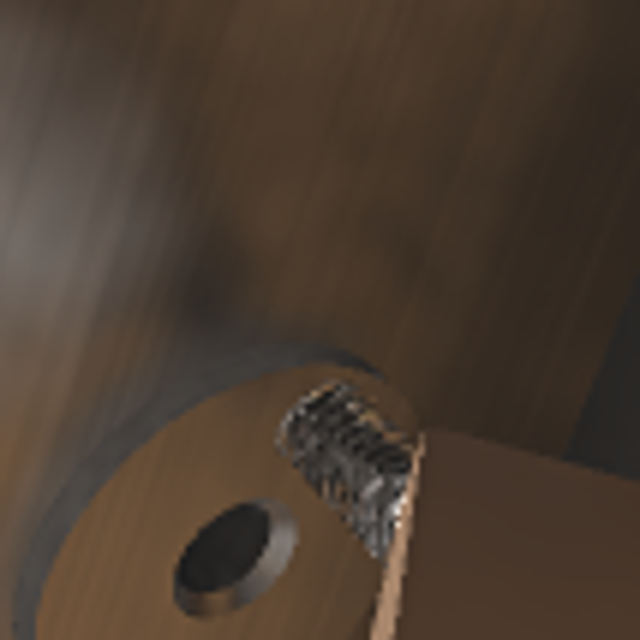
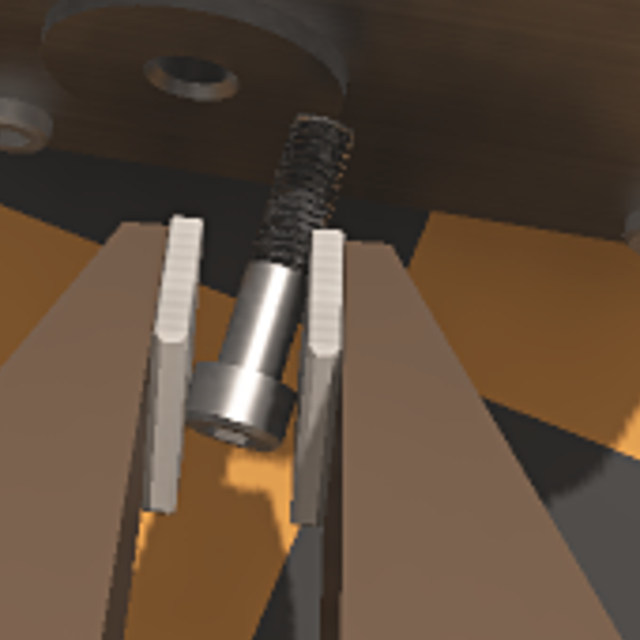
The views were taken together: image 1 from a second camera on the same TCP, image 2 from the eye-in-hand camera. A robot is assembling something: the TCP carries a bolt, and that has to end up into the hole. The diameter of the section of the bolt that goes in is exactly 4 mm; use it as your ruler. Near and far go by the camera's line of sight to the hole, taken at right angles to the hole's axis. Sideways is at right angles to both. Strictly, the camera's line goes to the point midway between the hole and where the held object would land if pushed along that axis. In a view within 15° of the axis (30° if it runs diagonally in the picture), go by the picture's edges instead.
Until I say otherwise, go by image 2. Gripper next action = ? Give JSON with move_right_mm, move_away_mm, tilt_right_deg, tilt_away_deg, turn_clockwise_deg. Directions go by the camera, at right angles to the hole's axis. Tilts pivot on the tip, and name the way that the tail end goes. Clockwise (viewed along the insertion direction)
{"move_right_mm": -8.4, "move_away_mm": 1.0, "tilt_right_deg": 7, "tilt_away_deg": -6, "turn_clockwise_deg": 0}
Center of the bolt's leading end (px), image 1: (315, 416)
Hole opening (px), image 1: (235, 559)
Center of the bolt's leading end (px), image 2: (324, 127)
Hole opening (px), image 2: (191, 78)
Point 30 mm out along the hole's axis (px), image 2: (96, 556)
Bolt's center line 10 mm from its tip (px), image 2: (276, 283)
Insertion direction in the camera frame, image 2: [0.18, -0.93, 0.33]
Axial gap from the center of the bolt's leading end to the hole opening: 0.0021 m
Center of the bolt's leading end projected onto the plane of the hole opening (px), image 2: (329, 96)
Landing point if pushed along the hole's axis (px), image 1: (285, 386)
